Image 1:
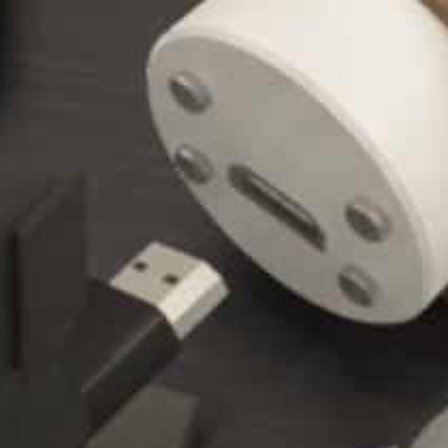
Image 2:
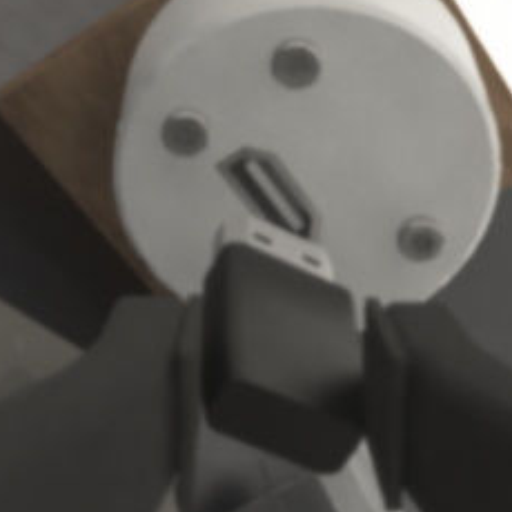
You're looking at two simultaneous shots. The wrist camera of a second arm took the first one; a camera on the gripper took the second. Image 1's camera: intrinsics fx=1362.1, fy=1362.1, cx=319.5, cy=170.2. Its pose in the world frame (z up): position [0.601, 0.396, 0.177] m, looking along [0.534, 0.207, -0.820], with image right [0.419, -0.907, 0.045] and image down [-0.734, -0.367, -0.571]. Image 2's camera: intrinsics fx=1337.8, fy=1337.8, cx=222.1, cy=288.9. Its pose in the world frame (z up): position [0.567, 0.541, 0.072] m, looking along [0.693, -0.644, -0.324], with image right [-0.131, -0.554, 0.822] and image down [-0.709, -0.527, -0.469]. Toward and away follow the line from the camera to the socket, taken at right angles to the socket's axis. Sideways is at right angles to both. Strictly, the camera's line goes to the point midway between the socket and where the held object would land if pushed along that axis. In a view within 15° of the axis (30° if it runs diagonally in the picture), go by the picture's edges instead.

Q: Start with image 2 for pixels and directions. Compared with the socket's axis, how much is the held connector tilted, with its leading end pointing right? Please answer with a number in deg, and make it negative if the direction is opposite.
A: 0

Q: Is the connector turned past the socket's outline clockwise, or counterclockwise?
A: counterclockwise

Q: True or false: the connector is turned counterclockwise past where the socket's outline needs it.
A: True

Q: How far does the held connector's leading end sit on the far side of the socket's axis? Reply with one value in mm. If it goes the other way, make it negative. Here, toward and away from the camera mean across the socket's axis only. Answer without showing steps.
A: -2

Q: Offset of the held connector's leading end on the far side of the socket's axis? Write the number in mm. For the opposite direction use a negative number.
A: -2
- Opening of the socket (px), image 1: [276, 203]
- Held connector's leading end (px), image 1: [186, 263]
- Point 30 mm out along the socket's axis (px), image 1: [112, 360]
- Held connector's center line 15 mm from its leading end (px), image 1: [100, 344]
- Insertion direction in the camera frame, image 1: [0.64, -0.61, 0.46]
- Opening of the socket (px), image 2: [275, 199]
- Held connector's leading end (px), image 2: [276, 245]
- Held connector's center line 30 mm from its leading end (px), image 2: [283, 408]
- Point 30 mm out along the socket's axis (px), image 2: [279, 338]
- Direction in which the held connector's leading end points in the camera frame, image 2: [0.01, -0.55, 0.84]
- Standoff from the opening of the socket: 15 mm
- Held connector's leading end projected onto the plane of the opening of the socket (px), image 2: [274, 182]
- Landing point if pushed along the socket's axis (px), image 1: [265, 189]
